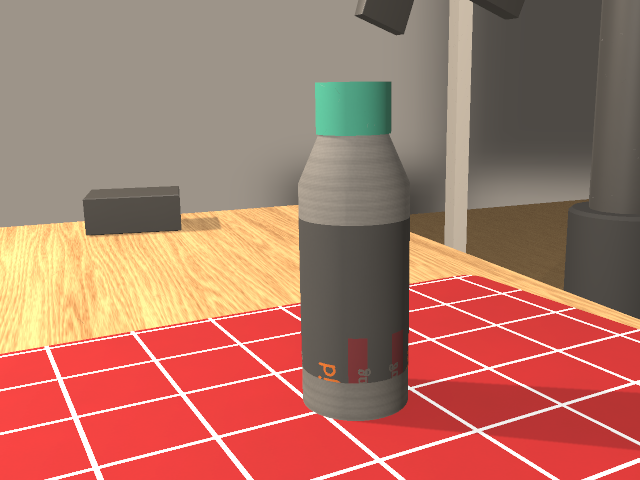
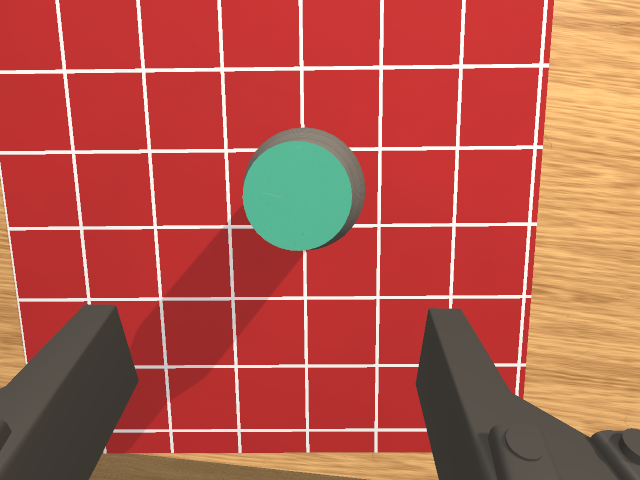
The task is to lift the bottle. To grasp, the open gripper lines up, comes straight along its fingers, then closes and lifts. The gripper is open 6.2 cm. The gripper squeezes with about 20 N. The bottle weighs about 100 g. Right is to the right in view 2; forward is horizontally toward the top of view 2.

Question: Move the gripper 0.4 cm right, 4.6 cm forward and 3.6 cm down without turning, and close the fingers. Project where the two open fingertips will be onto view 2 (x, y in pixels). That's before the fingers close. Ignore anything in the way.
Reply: (188, 136) and (410, 138)

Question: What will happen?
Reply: It's held firmly, and lifts cleanly.
